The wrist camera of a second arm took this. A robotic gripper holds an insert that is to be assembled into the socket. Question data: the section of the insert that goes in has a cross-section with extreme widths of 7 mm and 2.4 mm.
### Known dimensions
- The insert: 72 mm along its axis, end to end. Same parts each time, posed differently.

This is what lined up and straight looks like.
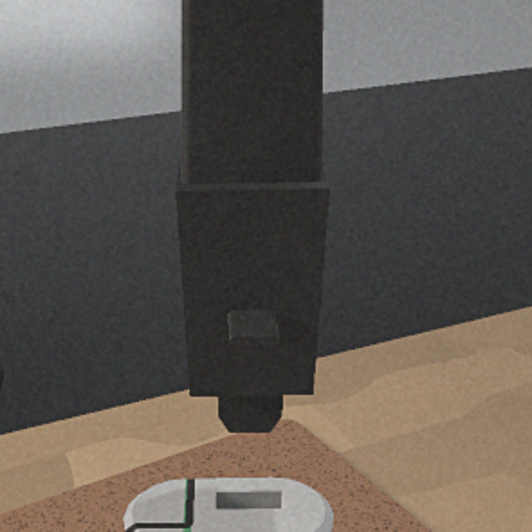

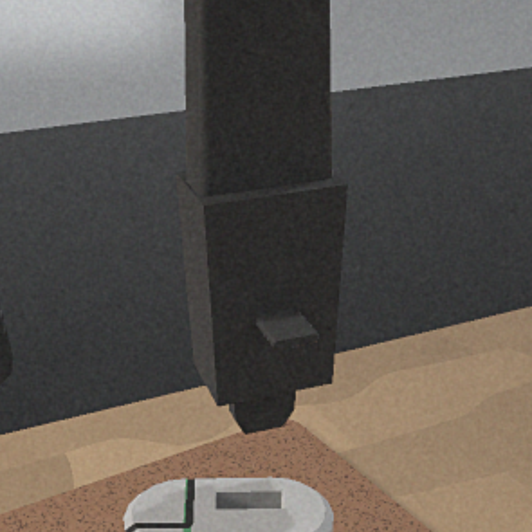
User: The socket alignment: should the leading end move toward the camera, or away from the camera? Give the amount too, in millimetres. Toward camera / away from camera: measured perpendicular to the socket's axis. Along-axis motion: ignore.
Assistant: 1.1 mm toward

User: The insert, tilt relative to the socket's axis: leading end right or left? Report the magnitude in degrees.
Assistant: 1° right
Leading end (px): (262, 426)
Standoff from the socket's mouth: 9.7 mm

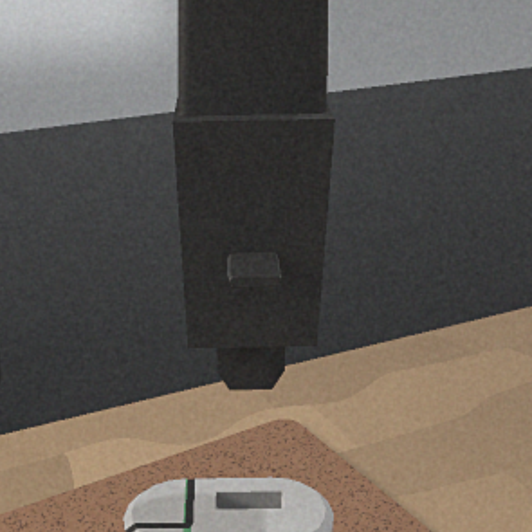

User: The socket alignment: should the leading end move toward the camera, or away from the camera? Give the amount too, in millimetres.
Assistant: 0.0 mm

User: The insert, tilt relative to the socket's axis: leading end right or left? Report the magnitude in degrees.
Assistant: 0°
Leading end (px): (250, 386)
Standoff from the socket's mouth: 15.6 mm

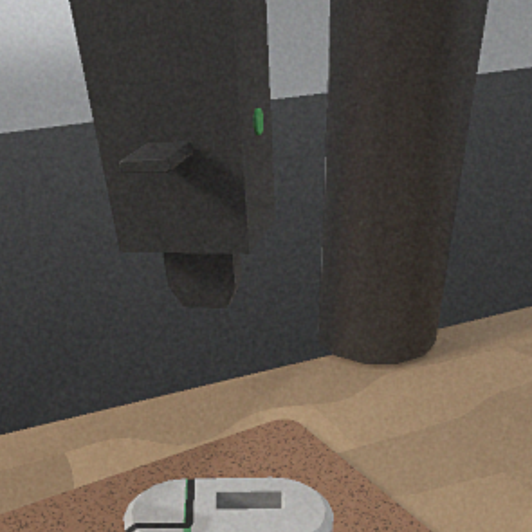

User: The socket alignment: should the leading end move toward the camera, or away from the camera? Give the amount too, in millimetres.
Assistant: 0.0 mm

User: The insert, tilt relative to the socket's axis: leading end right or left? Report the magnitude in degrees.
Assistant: 5° right
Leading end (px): (207, 304)
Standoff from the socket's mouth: 25.1 mm

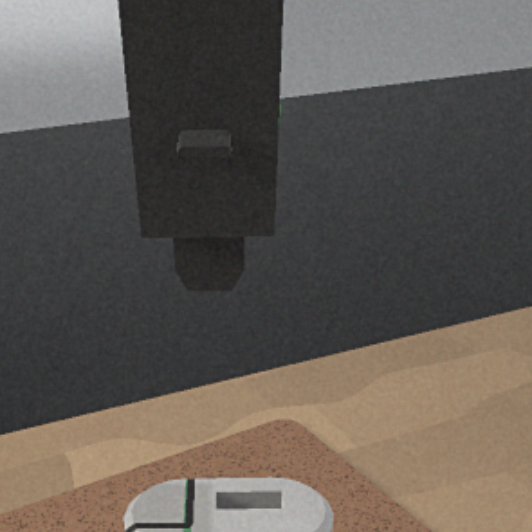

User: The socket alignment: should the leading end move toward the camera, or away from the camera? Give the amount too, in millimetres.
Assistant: 4.2 mm toward

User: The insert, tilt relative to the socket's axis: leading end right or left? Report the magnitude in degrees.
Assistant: 0°
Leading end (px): (210, 288)
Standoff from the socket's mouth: 25.0 mm

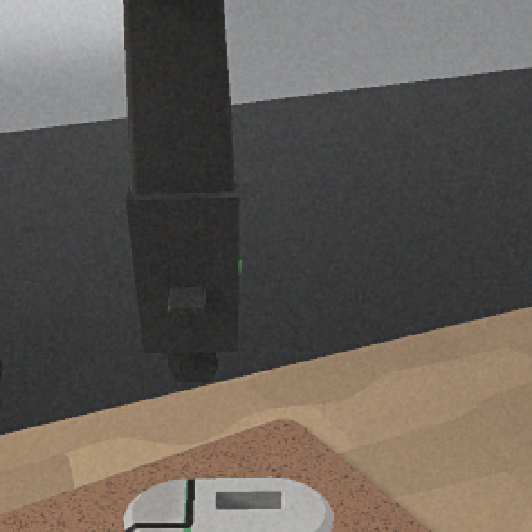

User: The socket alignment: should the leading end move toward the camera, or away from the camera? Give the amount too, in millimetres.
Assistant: 25.0 mm toward

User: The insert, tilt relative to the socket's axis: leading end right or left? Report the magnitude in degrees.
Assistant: 0°
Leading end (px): (194, 379)
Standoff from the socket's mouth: 2.5 mm

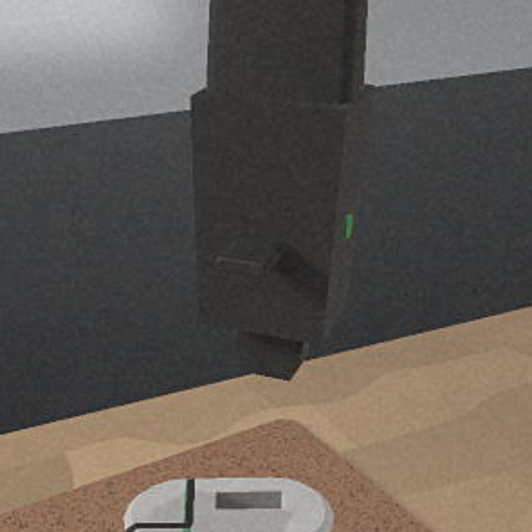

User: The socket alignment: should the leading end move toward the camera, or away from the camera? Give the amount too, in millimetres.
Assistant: 0.2 mm toward

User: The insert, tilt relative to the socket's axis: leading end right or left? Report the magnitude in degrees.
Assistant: 1° left
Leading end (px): (271, 373)
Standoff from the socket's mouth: 17.1 mm

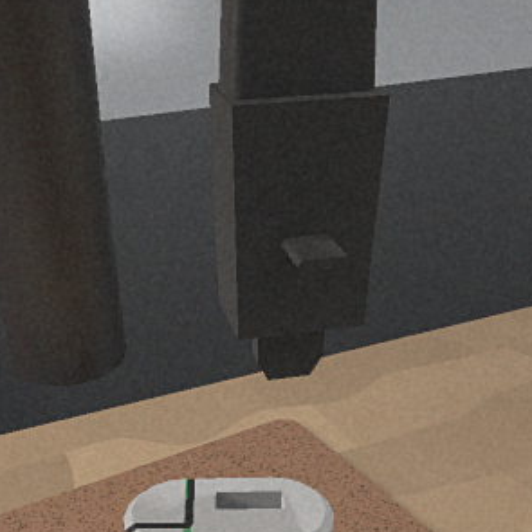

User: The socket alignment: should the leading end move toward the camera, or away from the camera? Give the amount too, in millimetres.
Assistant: 0.2 mm toward

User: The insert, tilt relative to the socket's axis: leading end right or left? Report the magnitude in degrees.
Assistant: 0°
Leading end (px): (287, 374)
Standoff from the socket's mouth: 17.0 mm
